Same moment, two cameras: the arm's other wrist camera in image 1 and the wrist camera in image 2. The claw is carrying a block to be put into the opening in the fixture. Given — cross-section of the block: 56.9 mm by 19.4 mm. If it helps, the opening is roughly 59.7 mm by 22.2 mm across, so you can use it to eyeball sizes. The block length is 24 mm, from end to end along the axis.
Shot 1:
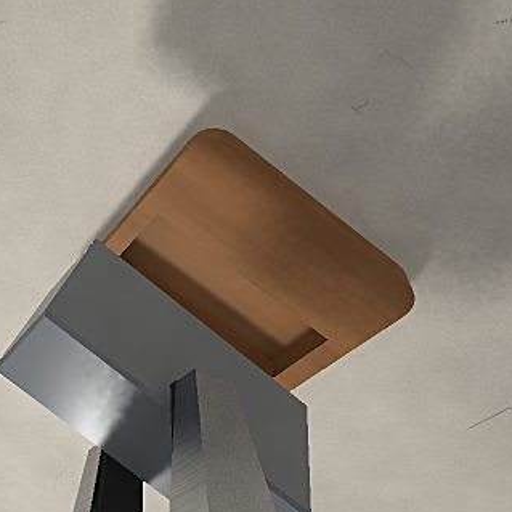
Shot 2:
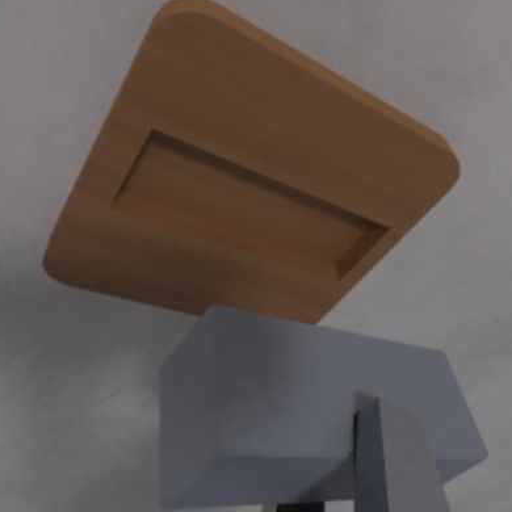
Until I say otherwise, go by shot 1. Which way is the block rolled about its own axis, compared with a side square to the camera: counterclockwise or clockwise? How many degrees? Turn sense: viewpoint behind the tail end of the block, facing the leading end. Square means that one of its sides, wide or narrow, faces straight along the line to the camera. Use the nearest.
Clockwise, 26°
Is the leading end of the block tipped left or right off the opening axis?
Right
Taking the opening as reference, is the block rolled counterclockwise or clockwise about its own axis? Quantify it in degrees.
Clockwise, 1°
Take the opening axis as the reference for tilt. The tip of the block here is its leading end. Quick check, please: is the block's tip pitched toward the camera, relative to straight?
No
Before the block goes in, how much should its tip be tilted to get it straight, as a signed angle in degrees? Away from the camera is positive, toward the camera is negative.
-2°
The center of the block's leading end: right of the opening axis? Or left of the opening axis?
Left
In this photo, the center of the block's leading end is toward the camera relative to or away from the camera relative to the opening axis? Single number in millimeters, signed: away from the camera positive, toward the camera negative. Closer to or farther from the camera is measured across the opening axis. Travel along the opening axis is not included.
-10.9
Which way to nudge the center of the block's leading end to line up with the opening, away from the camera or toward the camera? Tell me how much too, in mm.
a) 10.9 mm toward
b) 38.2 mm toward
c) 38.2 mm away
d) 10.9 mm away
d
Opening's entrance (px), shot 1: (219, 301)
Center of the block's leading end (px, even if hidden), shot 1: (176, 345)
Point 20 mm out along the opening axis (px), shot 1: (212, 355)
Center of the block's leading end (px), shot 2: (317, 355)
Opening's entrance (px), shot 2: (262, 219)
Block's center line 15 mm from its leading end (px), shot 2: (335, 429)
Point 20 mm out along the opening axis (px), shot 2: (270, 288)
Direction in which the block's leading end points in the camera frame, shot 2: [-0.24, -0.69, 0.68]
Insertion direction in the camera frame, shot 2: [-0.19, -0.67, 0.72]
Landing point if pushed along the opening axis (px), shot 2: (299, 249)
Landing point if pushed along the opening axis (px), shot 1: (193, 264)
